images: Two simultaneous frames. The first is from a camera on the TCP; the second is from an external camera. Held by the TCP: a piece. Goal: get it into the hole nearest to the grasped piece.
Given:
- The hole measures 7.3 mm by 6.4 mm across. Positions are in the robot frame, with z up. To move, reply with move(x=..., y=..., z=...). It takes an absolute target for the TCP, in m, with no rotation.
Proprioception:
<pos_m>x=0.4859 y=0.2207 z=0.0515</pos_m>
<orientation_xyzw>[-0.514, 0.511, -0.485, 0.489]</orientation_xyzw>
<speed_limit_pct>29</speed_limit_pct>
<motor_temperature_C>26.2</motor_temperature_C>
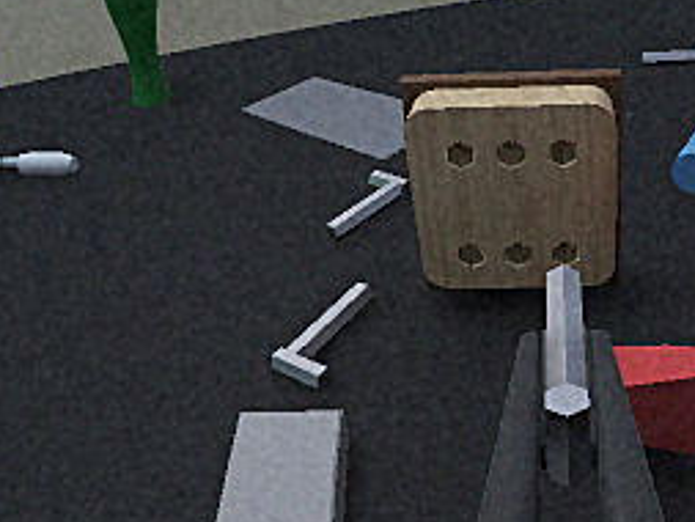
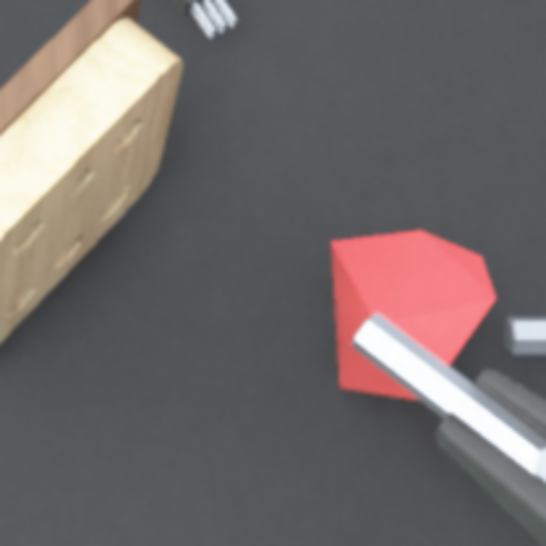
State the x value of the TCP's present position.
0.4859
